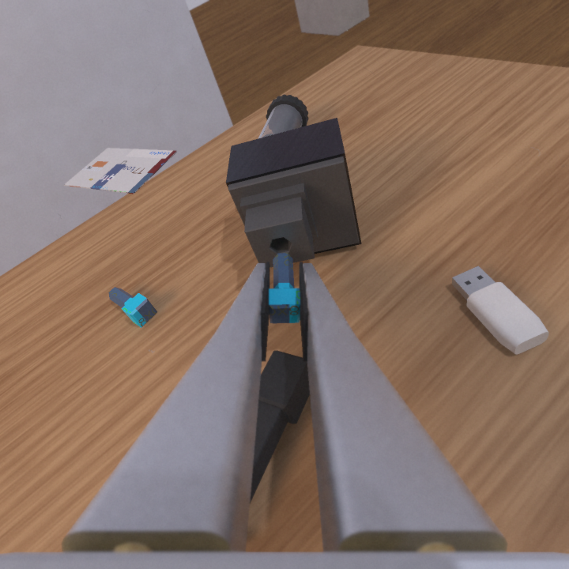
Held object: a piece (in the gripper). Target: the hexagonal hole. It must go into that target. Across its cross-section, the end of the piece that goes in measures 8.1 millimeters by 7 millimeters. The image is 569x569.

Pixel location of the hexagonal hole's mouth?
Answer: (280, 246)

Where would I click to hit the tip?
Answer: (282, 259)

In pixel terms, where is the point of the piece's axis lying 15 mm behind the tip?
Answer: (283, 286)

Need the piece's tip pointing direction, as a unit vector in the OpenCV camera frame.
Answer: [-0.03, -0.76, 0.65]

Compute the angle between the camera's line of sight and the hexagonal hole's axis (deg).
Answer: 42°

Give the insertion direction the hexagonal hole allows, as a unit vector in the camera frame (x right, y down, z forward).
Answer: [-0.01, -0.73, 0.68]

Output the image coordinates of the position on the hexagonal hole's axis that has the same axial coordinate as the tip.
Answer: (280, 253)

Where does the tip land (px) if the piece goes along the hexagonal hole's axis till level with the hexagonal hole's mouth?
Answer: (282, 251)

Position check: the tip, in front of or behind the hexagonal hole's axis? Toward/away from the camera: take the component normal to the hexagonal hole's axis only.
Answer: behind

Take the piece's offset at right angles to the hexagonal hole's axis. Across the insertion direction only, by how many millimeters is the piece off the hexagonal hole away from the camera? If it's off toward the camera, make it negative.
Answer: +3.2 mm

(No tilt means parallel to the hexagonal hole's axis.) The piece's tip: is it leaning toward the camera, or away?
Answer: toward

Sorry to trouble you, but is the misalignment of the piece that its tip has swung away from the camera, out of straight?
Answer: No

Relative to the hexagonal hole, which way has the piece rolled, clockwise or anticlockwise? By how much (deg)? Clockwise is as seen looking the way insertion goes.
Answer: clockwise, 15°

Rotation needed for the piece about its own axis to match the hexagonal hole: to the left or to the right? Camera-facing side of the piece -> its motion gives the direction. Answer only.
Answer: left

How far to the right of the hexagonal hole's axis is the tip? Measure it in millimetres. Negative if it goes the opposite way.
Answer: 0.9

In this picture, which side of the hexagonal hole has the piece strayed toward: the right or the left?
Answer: It has strayed toward the right.
